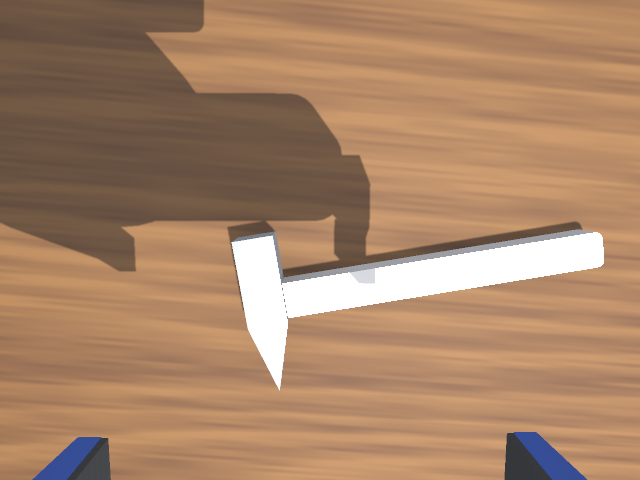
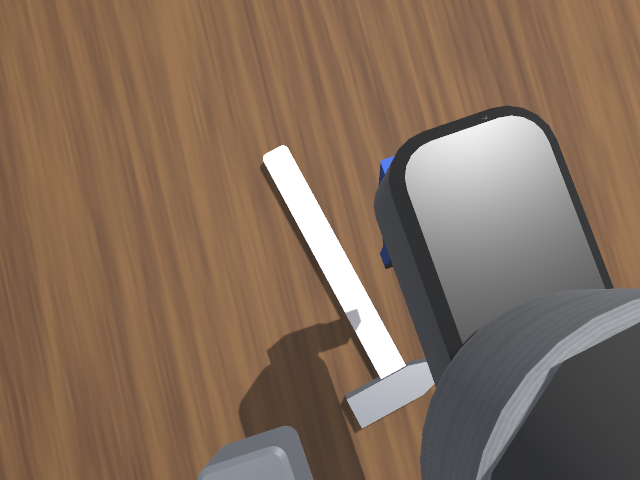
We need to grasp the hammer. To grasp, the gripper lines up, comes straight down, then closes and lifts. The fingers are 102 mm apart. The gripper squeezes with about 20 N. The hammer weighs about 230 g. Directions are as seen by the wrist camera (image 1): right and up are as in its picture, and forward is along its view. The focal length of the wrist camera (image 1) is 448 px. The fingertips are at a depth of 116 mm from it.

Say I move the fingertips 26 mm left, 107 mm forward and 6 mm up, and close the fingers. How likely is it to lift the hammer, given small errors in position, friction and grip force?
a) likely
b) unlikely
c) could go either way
b
